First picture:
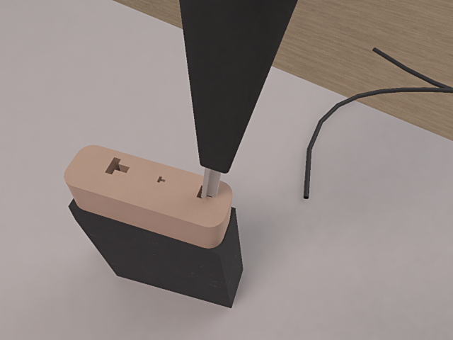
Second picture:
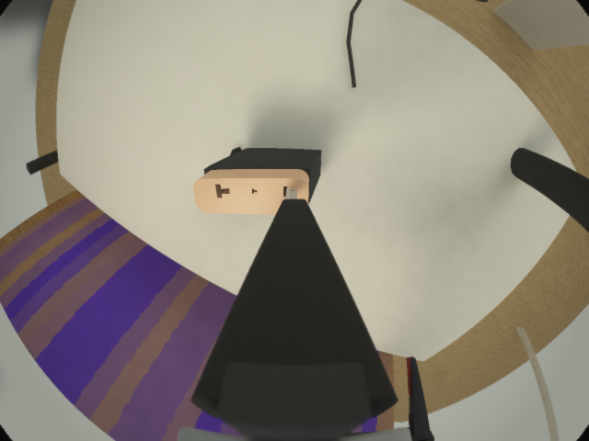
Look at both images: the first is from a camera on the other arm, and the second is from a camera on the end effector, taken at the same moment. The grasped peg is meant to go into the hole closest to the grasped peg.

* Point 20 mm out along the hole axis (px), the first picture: (206, 174)
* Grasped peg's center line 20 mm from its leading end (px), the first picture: (212, 176)
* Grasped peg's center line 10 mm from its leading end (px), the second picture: (291, 196)

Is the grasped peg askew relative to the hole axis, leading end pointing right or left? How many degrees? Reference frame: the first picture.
Left, 3.9 deg

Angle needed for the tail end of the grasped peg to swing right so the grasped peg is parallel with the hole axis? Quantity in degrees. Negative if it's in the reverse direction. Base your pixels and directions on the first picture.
-3.9
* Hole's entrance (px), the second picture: (288, 191)
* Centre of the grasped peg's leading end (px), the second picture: (291, 192)
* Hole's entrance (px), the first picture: (205, 193)
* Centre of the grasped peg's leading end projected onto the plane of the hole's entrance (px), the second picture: (291, 192)
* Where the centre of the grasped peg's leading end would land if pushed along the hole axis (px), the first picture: (209, 194)
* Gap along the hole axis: 0.5 mm

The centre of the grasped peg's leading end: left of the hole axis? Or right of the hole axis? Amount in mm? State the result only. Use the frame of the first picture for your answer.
Right, 2.5 mm
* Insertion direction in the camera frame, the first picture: [-0.05, 0.59, 0.81]

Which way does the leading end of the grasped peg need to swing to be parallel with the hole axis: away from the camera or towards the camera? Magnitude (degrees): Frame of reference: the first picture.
Towards, 1.5 deg
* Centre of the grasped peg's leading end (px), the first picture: (209, 193)
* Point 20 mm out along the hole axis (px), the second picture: (286, 201)

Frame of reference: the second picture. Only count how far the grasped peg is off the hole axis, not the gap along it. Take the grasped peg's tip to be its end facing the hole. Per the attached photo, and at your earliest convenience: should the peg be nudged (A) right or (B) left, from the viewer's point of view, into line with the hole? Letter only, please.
B

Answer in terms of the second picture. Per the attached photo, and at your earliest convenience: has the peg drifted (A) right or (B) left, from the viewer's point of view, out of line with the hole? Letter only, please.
A
